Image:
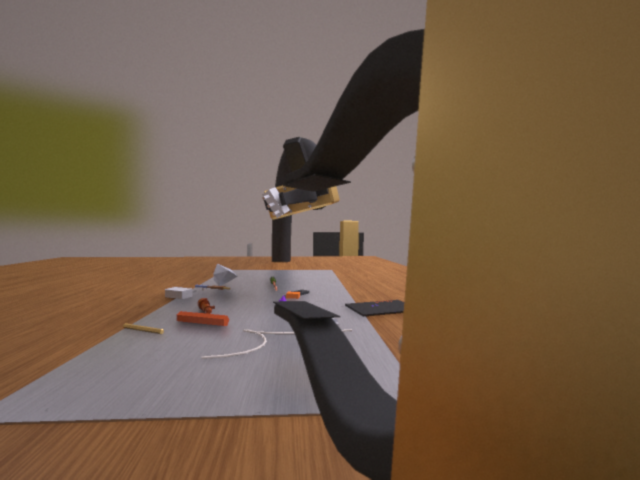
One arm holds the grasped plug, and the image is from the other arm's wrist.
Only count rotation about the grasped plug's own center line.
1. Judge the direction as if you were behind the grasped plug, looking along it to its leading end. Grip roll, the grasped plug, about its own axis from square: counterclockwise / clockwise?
Clockwise
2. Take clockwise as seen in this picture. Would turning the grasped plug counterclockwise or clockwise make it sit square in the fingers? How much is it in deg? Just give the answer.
Clockwise, 17°
